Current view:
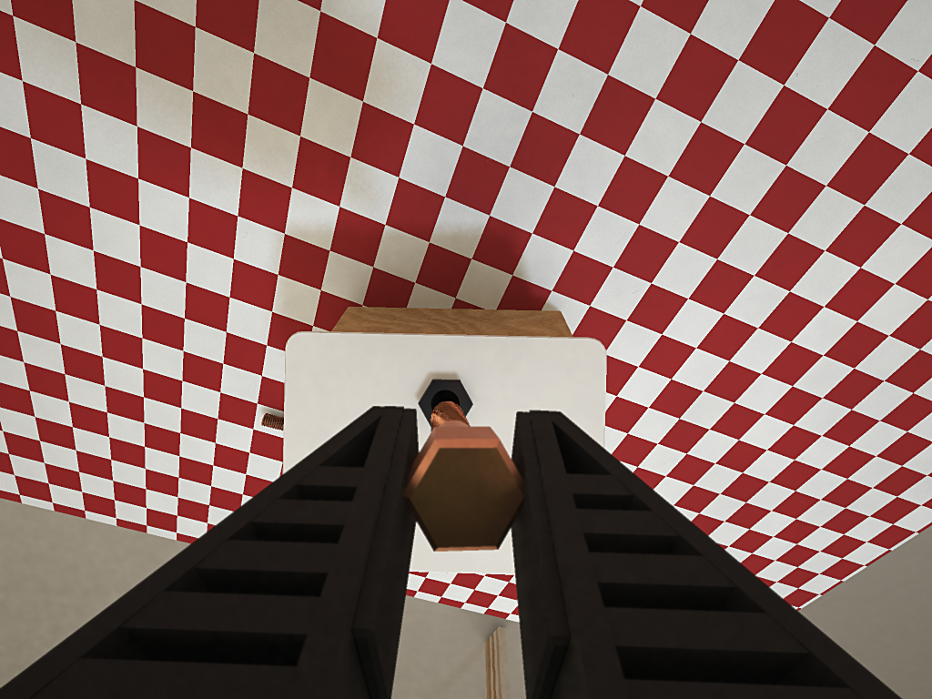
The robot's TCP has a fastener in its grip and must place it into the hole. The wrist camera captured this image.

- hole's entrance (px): [445, 404]
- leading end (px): [447, 416]
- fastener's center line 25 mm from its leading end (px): [453, 440]
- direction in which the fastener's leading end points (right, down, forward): [-0.08, -0.01, 1.00]
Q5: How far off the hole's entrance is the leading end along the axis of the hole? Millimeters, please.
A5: Unclear from nearly end-on: about 29 to 42 mm. A side view would help.
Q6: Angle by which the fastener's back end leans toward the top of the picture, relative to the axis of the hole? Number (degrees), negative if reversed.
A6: 0
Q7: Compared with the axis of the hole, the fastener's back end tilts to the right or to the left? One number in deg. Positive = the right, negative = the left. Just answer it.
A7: +5
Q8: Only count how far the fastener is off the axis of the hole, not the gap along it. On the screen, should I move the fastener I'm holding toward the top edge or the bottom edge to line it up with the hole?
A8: bottom
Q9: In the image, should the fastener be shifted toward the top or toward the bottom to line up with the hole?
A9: Toward the bottom
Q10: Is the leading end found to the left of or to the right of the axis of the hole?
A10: right
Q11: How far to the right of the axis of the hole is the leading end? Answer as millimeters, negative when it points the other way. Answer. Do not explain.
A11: +2
